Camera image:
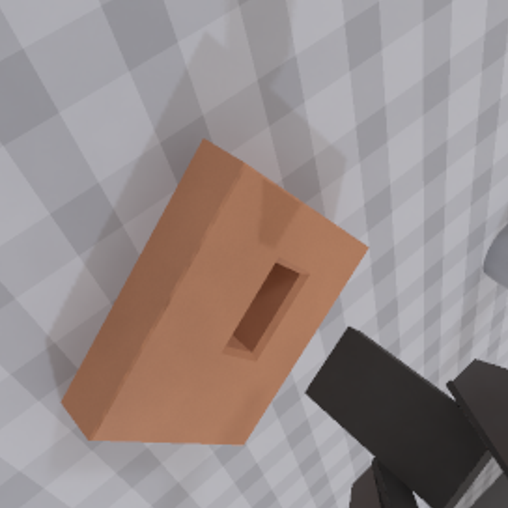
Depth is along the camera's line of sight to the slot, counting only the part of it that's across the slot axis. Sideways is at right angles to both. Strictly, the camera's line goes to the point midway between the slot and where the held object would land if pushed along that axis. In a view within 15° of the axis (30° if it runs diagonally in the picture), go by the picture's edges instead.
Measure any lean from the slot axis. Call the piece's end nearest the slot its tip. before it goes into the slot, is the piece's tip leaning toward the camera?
no
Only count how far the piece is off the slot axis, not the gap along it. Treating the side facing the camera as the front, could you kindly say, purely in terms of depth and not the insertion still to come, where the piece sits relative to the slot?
Behind it
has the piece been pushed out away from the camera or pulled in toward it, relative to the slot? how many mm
pushed out away from the camera, 4.3 mm
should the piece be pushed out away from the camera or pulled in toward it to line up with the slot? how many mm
pulled in toward the camera, 4.3 mm
